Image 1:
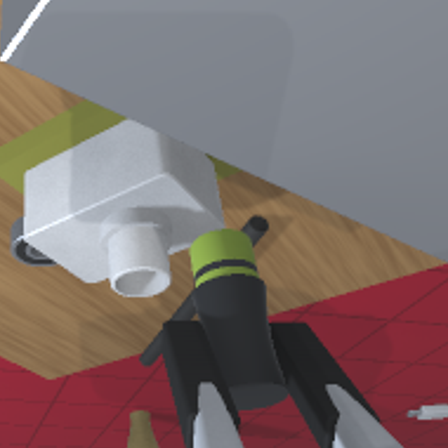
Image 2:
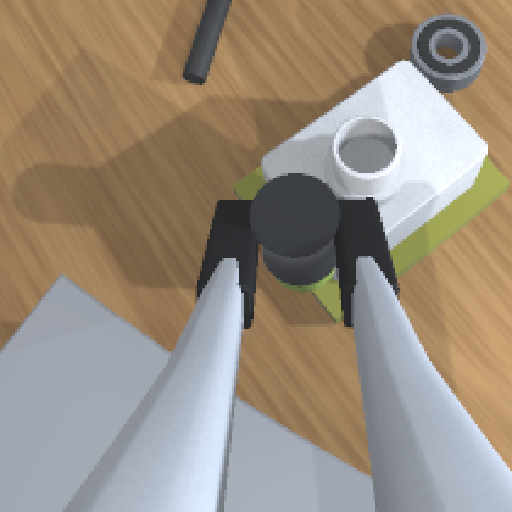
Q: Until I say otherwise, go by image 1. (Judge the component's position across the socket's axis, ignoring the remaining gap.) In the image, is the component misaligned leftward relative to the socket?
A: No
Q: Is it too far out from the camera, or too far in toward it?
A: Too far in toward the camera, 26.3 mm.
